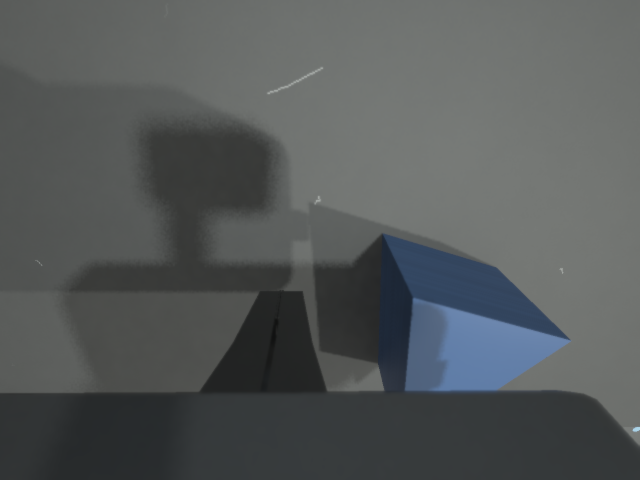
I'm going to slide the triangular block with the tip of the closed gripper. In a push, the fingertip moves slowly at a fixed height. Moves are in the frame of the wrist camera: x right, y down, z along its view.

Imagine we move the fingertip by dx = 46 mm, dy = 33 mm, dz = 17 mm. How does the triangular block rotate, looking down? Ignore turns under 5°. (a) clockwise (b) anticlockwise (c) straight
b
